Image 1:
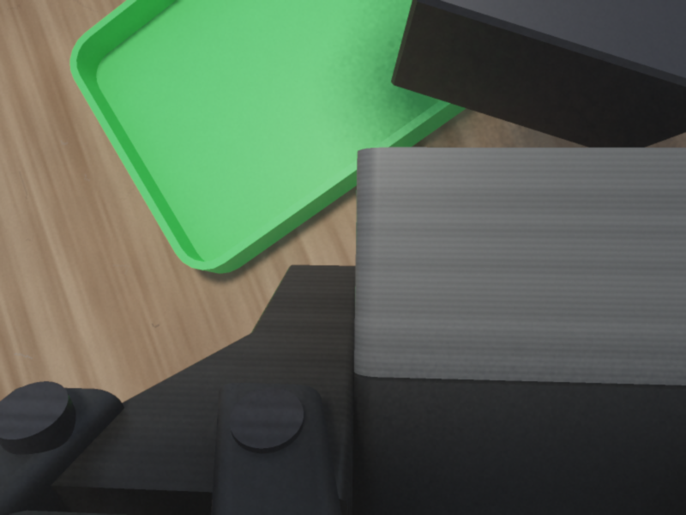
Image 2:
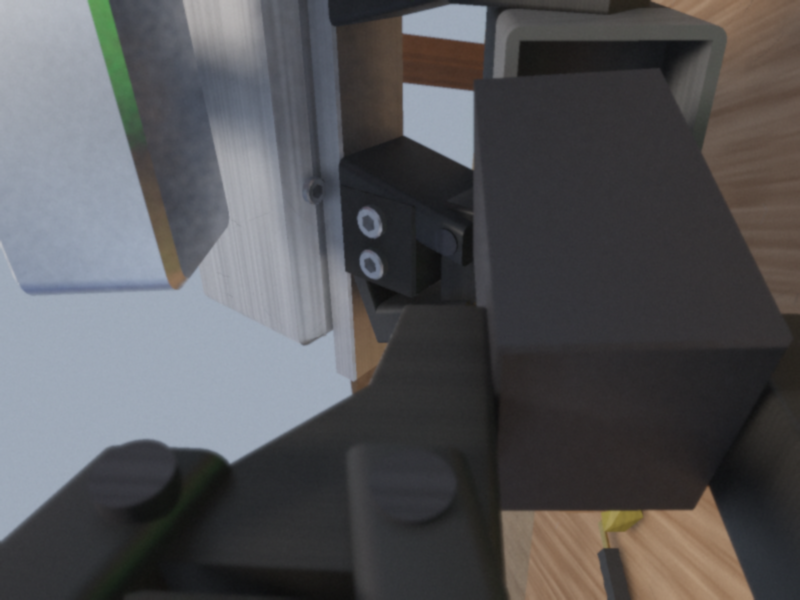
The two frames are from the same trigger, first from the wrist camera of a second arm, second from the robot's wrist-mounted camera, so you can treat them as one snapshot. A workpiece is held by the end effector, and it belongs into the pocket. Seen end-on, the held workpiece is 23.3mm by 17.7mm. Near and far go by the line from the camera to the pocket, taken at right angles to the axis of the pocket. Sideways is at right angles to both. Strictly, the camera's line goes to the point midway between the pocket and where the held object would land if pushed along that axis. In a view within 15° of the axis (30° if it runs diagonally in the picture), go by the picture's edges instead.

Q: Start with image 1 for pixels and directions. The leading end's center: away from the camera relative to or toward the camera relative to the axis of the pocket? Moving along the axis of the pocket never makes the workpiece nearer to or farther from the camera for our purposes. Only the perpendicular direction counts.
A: toward
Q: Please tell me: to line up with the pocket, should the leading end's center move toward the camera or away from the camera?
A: away
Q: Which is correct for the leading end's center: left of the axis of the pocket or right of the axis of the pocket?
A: right
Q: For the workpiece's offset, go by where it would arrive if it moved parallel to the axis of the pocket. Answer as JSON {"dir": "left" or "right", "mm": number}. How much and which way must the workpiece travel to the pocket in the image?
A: {"dir": "left", "mm": 1.3}
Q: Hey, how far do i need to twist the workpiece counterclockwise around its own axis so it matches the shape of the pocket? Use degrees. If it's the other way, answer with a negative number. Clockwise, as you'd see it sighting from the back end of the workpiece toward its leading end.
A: -3
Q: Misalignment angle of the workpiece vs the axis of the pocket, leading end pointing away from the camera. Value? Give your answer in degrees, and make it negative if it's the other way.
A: -6
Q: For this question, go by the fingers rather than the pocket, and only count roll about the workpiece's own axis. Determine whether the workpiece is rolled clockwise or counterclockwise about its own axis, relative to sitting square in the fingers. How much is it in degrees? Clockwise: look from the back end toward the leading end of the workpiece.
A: 3 degrees counterclockwise
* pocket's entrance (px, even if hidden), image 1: [519, 172]
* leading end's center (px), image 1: [537, 94]
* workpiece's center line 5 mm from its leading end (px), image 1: [556, 34]
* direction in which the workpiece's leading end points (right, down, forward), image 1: [-0.30, 0.95, 0.01]
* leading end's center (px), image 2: [553, 170]
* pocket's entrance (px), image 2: [597, 158]
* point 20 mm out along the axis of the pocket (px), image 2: [642, 227]
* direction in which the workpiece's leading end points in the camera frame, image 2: [0.04, -0.74, 0.68]
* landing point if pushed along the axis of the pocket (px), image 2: [547, 156]
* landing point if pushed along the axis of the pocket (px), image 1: [536, 161]
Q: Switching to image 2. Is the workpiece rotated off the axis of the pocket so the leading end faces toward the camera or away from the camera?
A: toward
